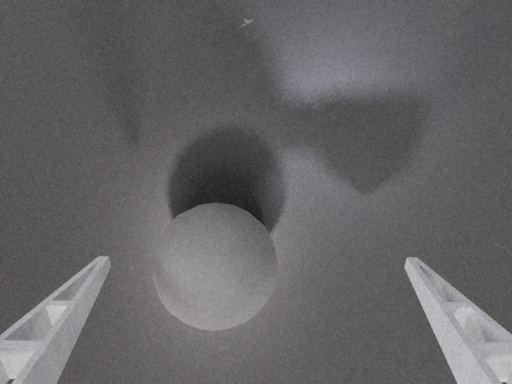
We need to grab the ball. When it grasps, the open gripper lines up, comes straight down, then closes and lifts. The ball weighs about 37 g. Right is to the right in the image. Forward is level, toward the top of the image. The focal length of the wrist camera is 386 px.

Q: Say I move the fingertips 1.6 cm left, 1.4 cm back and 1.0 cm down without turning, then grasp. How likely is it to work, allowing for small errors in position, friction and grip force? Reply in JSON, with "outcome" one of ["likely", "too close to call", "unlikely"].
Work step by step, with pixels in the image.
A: Open fingertips: (84, 273) and (349, 274)
Their height above the table: 3.0 cm
Way in: clear.
The fingers overlap it by 1.9 cm from their tips.
Width at the pads: 4.6 cm
Once gripped, the pads press on it about 10° from head-on.
Weight: about 37 g
Center of mass: (215, 264), 0.1 cm horizontally from the middle of where it's gripped
The pads can hold that.
Answer: {"outcome": "likely"}

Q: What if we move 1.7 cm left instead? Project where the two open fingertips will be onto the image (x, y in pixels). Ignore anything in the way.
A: (59, 261) and (355, 263)
